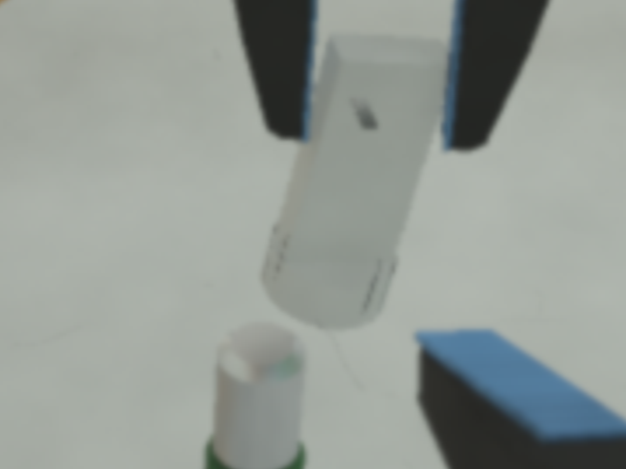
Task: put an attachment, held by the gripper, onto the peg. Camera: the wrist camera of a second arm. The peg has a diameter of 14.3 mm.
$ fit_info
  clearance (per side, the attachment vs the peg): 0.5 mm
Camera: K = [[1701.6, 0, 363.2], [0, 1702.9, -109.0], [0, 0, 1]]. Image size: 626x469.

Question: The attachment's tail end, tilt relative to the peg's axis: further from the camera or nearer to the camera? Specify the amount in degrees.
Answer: 0°
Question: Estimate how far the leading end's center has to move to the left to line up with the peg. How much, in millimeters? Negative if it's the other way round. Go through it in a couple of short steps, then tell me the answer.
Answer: Leading end at (322, 287), peg at (262, 343)
Gap along the axis ≈ 11.5 mm
Pushed straight on, it lands at (317, 345)
Its miss has a component of 55.7 px to the right
Scale that way ≈ 6.32 px/mm
Offset = 55.7 / 6.32 = 8.8 mm
Answer: 8.8
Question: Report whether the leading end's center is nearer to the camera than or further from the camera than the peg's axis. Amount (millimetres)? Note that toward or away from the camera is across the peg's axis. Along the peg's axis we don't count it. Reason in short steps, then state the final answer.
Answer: Leading end at (322, 287), peg at (262, 343)
Gap along the axis ≈ 11.5 mm
Pushed straight on, it lands at (317, 345)
Its miss has a component of 1.2 px further from the camera
Scale that way ≈ 4.25 px/mm
Offset = 1.2 / 4.25 = 0.3 mm
Answer: 0.3 mm further
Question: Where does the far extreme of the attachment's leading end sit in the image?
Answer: (324, 247)
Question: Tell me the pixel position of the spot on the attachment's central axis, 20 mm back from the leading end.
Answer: (353, 184)
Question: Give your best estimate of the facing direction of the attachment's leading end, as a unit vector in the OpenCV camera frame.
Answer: [-0.24, 0.87, 0.42]
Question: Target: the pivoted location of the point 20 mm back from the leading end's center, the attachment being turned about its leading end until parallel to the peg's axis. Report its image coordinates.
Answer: (331, 180)
